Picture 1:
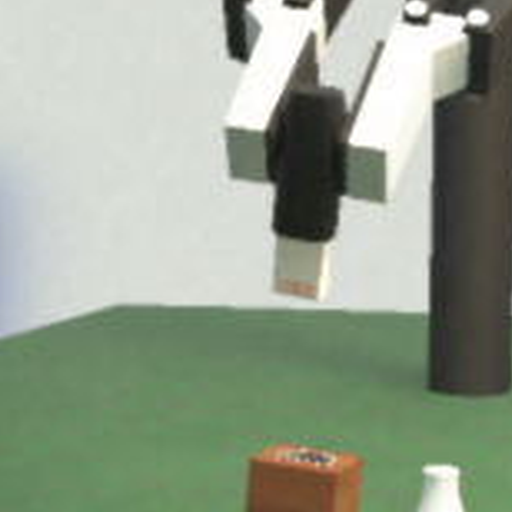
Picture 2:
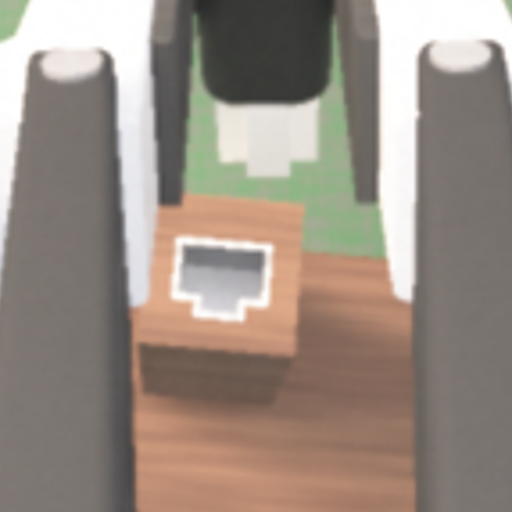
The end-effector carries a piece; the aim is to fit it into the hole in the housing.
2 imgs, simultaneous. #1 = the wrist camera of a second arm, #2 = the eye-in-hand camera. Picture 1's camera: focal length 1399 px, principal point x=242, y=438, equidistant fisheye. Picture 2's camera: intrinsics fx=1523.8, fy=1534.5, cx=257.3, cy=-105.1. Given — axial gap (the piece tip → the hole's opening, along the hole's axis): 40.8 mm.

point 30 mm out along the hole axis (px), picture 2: x=229, y=220
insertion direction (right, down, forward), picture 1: [-0.08, 0.97, 0.21]

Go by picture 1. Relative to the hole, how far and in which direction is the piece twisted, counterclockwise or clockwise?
It's twisted 5° counterclockwise.

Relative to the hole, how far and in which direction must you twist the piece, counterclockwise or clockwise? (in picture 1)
Twist it 5° clockwise.
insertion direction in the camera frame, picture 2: [-0.05, 0.43, 0.90]

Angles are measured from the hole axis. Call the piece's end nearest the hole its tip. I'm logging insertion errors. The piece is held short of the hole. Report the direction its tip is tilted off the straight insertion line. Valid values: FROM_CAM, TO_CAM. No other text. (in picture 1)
FROM_CAM

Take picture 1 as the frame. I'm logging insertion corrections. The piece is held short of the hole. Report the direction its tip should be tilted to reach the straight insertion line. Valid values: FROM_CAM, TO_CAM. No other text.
TO_CAM
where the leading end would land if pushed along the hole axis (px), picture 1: x=283, y=461
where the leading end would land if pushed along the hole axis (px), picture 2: x=251, y=220
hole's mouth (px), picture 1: x=307, y=457
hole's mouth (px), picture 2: x=222, y=271

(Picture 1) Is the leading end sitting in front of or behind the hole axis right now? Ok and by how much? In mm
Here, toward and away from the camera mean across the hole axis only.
6.3 mm in front
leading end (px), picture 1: x=298, y=292
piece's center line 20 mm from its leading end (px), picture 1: x=306, y=212
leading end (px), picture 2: x=267, y=138
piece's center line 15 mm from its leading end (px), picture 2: x=266, y=65

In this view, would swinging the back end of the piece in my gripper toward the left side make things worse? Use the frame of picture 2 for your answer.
Yes

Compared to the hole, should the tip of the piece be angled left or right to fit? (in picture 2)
Left.

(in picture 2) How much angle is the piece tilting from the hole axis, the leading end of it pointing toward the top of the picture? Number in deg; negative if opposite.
-16
